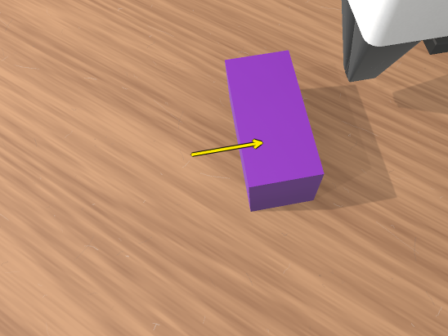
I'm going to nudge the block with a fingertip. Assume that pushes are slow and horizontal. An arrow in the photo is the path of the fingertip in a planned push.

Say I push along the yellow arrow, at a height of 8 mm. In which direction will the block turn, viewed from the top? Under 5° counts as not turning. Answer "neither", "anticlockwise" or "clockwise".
neither
